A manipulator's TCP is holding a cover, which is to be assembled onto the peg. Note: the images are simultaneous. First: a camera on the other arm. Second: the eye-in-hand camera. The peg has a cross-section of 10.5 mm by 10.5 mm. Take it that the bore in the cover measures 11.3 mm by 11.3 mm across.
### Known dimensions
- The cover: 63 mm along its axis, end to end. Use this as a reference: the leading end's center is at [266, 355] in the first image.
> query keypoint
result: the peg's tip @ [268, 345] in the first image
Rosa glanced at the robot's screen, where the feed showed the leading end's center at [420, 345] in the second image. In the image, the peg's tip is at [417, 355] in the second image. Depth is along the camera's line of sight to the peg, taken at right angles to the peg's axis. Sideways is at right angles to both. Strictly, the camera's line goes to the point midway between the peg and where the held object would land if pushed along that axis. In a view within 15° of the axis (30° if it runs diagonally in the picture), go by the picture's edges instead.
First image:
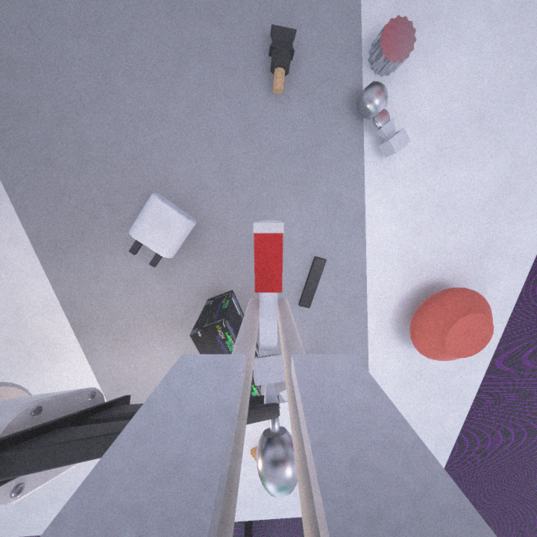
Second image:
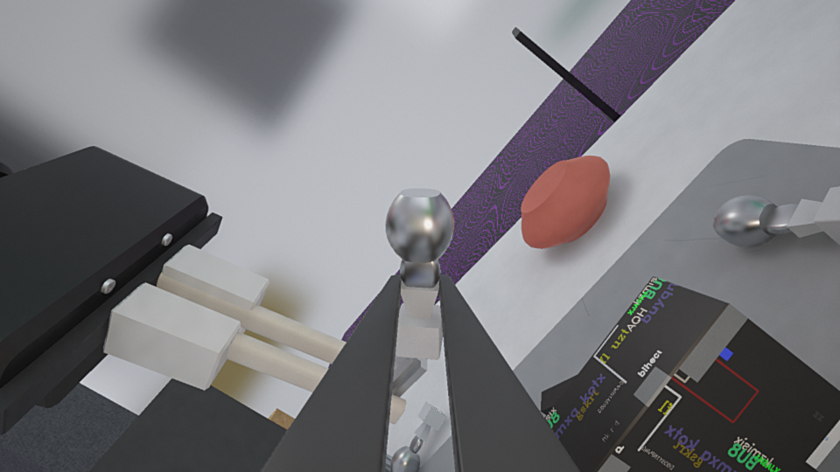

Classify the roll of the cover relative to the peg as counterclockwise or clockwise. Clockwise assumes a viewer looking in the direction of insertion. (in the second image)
Clockwise

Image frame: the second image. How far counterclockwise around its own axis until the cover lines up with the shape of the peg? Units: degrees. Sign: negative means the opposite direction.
8

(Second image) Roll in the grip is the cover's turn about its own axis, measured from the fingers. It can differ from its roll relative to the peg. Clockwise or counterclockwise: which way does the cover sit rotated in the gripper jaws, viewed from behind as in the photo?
Clockwise

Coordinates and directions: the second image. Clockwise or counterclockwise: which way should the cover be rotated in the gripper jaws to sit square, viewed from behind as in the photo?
Counterclockwise

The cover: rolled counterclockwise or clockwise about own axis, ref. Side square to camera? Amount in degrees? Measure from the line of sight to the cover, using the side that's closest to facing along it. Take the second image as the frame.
Clockwise, 8°

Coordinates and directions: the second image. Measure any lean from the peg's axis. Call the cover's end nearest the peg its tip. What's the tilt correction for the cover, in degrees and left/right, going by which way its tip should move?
36° left

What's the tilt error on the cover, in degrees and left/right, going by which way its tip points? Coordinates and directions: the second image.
36° right

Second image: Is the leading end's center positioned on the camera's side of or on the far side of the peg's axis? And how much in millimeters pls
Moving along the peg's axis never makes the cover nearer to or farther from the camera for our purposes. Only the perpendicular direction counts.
Camera's side, 2.5 mm

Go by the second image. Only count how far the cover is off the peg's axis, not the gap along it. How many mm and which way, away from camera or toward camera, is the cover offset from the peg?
2.5 mm toward the camera.

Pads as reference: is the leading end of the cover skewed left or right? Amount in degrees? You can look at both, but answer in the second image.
0°
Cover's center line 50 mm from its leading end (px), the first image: [277, 456]
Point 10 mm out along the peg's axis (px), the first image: [268, 358]
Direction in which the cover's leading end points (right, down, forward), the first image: [-0.13, -0.93, 0.35]
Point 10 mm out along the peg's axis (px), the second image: [431, 340]
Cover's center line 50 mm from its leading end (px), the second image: [420, 227]
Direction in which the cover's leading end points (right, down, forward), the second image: [0.00, 0.94, 0.34]
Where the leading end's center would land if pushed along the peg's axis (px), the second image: [411, 354]
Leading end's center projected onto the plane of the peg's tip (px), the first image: [266, 347]
